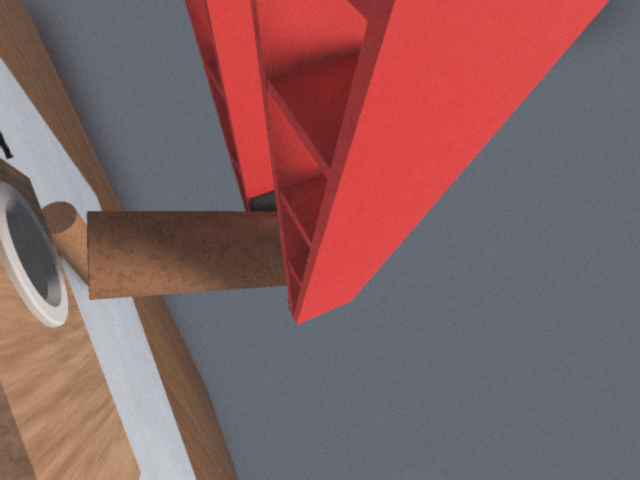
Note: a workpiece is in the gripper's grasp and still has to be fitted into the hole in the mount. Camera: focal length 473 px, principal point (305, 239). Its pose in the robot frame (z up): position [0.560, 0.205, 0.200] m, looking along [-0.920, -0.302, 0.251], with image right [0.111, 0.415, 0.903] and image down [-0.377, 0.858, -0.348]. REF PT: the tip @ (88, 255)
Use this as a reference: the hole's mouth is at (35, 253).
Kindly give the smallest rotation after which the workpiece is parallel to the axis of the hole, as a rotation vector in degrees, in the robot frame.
[13, 17, 0]
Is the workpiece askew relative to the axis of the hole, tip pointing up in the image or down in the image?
up
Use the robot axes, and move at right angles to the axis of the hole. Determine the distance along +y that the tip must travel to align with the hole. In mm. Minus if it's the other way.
-2.6
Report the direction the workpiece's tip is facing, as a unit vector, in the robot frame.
[0.29, -0.22, -0.93]
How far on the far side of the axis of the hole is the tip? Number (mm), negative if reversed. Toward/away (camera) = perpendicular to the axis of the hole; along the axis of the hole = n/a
1.2
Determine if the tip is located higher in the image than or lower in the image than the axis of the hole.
lower
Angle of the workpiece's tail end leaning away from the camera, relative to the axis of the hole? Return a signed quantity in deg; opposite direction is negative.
9.7
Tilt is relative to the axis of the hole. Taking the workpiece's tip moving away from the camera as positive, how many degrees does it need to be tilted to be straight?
9.7°
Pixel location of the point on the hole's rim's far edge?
(47, 250)
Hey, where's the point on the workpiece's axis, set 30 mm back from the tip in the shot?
(240, 250)
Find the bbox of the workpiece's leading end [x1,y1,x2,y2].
[86, 211, 89, 299]
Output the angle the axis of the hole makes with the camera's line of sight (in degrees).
76.2°
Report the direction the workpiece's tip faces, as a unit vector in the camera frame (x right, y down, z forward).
[-0.90, 0.02, -0.43]
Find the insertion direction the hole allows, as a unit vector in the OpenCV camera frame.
[-0.90, 0.35, -0.25]
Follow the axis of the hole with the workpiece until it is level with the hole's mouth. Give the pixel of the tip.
(45, 270)
